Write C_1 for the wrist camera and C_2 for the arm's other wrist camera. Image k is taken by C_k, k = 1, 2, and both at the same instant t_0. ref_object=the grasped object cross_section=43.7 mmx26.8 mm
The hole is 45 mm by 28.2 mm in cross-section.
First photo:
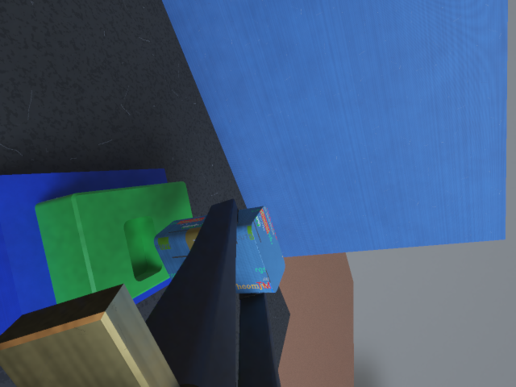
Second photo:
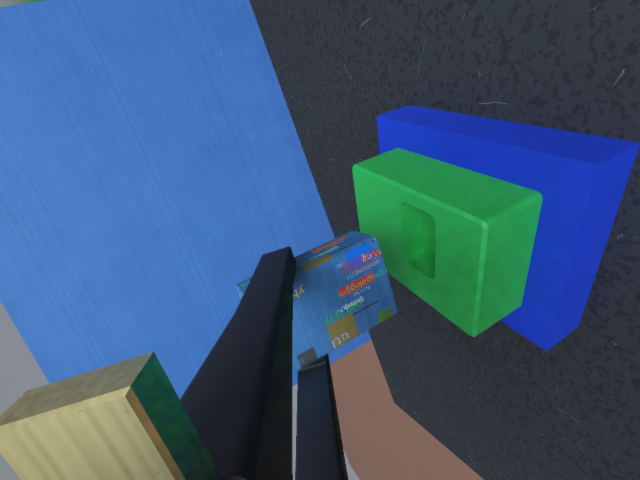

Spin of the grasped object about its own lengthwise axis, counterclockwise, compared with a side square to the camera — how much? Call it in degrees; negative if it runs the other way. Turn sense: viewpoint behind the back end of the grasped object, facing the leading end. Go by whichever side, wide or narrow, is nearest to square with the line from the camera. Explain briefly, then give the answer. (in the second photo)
Across its leading end, its midline runs from [362, 232] to [383, 307]
Square to the camera, that would run from [353, 234] to [394, 309]
So it's rolled about 27° clockwise
Answer: -27

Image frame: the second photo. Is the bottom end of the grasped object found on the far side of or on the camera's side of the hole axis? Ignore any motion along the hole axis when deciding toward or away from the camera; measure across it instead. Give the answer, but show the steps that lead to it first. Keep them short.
The second photo: leading end at [373, 271], hole at [417, 241]
The first photo: leading end at [178, 256], hole at [144, 247]
Let g be the gap along the axis, d the offset away from the second photo's camera, and s the offset downward in the second photo
s ≈ 3.6 mm
In the second photo it looks 26.7 mm out along the axis: 0.84 g + 0.55 d - 0.01 s = 26.7
In the first photo it looks 8.9 mm across the axis (down is positive): -0.81 d - 0.58 s = 8.9
Solving: g = 40.7 mm, d = -13.6 mm
Answer: camera's side

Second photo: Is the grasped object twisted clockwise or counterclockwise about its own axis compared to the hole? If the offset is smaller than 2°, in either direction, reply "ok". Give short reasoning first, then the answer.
Across its leading end, its midline runs from [362, 232] to [383, 307]
Matched to the hole, that would run from [369, 236] to [376, 302]
So it's rolled about 17° counterclockwise
Answer: counterclockwise
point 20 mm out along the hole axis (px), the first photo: [164, 244]
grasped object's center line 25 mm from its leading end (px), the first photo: [210, 253]
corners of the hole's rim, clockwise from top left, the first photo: [122, 221], [151, 214], [163, 269], [135, 284]
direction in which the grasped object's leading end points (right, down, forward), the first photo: [-0.90, 0.17, 0.40]
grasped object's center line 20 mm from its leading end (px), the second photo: [340, 288]
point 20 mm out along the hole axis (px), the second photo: [390, 254]
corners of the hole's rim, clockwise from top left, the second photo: [400, 199], [435, 217], [434, 282], [403, 260]
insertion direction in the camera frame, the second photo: [0.86, -0.39, 0.33]
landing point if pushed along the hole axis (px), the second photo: [433, 240]
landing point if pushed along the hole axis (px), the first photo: [133, 261]
